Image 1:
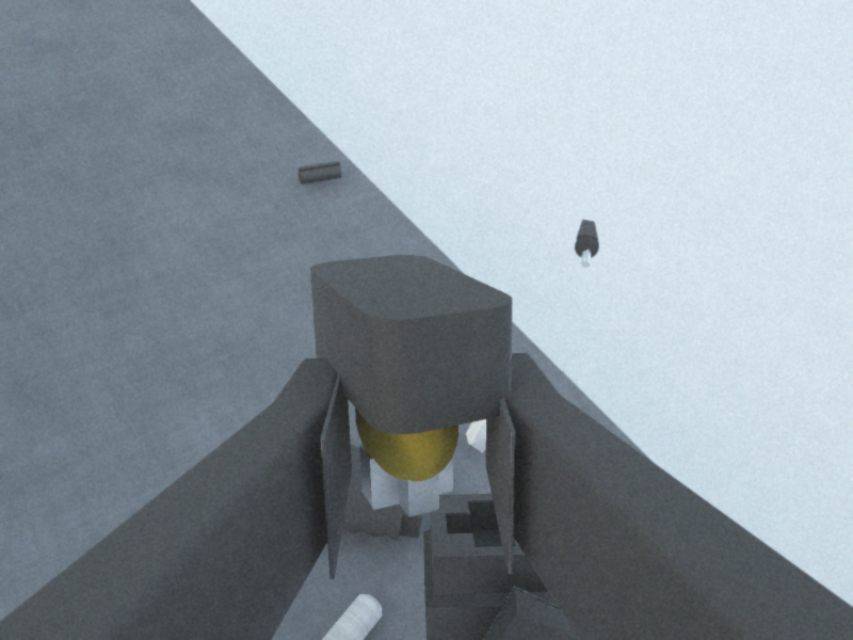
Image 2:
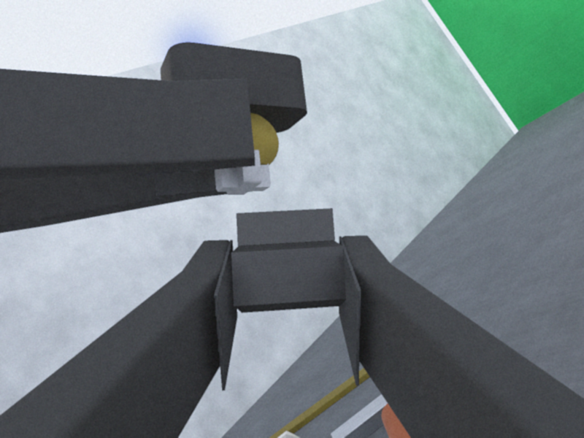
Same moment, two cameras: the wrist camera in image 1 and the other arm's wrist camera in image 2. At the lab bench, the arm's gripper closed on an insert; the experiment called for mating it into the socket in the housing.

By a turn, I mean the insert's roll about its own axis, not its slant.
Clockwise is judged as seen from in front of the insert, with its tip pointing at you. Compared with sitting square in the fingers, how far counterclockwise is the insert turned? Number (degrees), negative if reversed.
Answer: -22

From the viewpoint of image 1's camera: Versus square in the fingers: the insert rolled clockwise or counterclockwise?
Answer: Counterclockwise

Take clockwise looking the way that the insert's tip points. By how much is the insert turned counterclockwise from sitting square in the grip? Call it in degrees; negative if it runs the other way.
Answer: +22

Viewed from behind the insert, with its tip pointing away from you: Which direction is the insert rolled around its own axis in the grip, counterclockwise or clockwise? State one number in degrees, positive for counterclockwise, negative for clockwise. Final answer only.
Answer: +22
